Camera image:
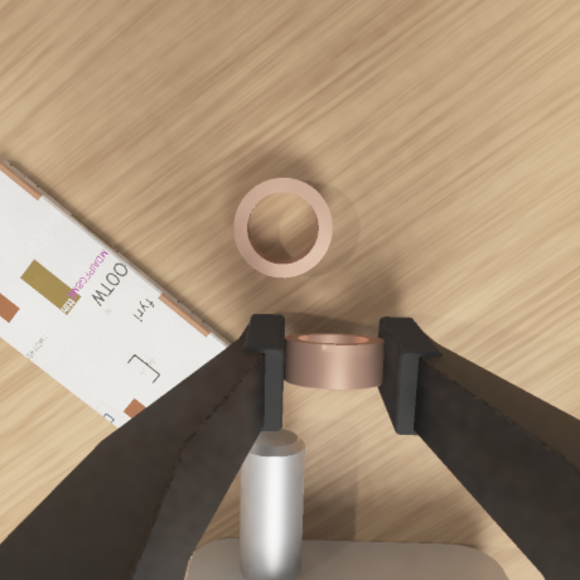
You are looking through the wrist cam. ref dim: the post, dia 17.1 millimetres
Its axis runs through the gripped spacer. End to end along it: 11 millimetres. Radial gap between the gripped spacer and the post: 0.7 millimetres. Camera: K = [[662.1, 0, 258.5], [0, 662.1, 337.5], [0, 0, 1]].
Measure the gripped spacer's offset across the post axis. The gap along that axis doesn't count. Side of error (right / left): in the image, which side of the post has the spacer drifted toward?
Right
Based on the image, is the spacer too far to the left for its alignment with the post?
No
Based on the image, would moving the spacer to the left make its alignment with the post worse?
No
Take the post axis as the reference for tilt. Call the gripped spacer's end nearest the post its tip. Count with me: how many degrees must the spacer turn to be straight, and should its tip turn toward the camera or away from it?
7 degrees, away from the camera.
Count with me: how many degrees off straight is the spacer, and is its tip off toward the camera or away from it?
7 degrees, toward the camera.
